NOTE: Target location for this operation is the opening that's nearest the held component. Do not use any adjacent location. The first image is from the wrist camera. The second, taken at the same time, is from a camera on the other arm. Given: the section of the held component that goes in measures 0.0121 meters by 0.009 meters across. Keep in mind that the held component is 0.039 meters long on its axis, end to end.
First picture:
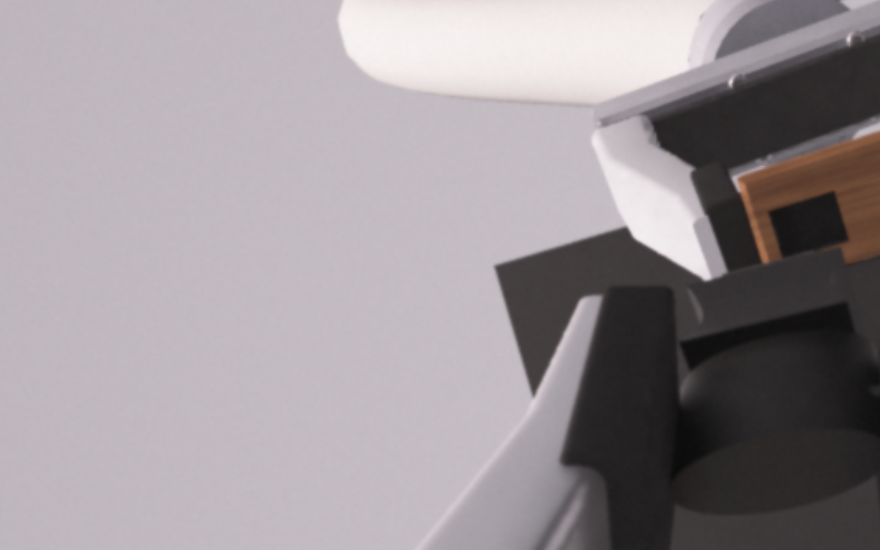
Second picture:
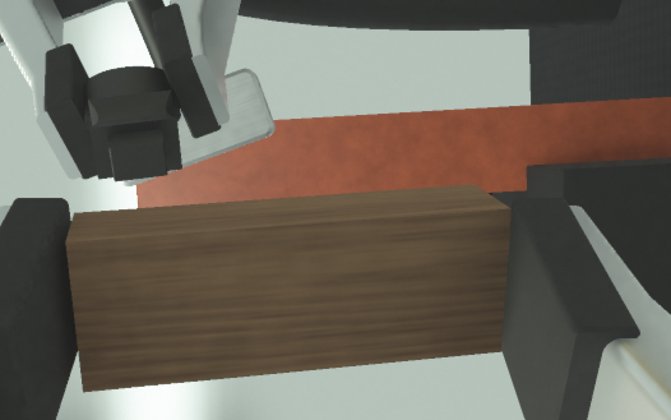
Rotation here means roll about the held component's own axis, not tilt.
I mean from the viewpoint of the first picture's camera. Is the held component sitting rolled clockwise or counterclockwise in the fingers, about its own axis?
Counterclockwise

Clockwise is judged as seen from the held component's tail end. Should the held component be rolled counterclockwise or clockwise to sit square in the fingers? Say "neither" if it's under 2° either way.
Clockwise

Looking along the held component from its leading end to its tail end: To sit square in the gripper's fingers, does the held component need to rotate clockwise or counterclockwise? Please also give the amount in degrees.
Counterclockwise, 15.7°
